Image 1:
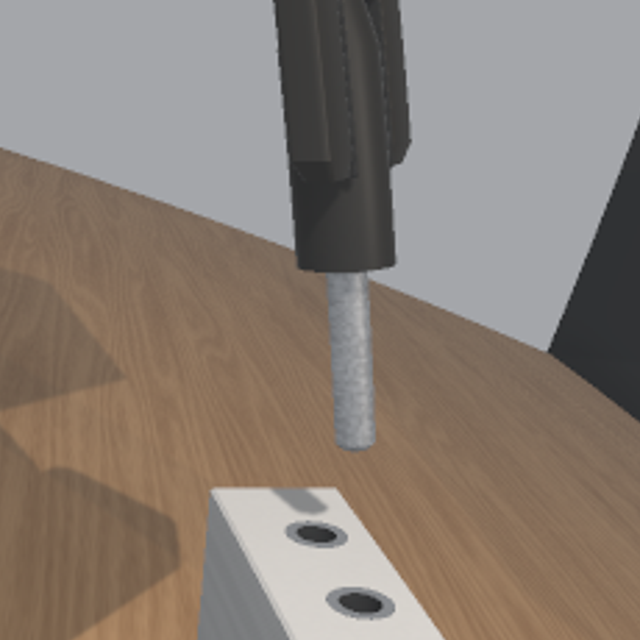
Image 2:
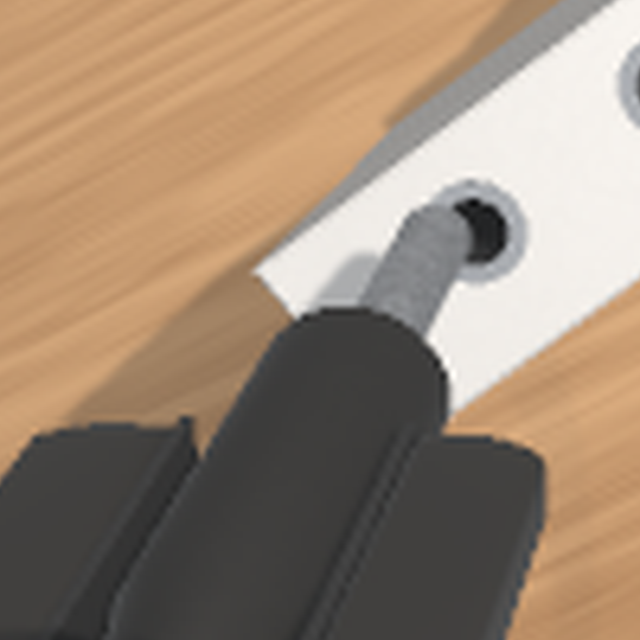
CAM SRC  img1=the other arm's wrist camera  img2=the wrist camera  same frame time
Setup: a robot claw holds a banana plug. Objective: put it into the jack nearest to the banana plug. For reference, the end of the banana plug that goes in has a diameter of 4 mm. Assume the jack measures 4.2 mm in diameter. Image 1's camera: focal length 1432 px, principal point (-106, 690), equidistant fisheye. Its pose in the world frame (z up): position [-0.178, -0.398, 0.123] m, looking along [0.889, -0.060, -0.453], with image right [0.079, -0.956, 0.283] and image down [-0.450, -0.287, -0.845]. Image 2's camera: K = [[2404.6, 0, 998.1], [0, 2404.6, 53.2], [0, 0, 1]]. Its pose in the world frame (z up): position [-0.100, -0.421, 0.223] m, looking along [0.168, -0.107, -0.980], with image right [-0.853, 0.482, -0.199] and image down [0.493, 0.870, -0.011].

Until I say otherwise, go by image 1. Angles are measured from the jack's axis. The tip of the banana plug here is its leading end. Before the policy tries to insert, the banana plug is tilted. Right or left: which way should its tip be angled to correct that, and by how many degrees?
Left, 9 degrees

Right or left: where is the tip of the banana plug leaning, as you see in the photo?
right

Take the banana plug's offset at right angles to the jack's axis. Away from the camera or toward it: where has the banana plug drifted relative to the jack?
Toward it

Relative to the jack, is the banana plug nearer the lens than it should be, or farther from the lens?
Nearer

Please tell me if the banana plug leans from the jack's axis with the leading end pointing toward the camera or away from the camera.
toward

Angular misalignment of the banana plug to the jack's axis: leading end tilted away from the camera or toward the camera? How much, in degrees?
toward, 4 deg
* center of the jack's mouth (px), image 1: (316, 534)
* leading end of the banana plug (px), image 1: (355, 447)
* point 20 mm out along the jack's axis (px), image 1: (336, 345)
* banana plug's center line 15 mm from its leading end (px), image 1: (348, 296)
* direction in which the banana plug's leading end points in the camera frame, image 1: [0.14, 0.91, 0.40]
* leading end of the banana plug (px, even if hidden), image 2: (438, 231)
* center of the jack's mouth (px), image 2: (474, 232)
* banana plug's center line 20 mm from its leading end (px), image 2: (344, 412)
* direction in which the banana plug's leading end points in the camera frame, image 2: [0.01, -0.37, 0.93]
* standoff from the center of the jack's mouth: 10.2 mm
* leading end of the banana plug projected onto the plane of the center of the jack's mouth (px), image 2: (475, 183)
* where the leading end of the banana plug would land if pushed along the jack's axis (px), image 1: (343, 542)
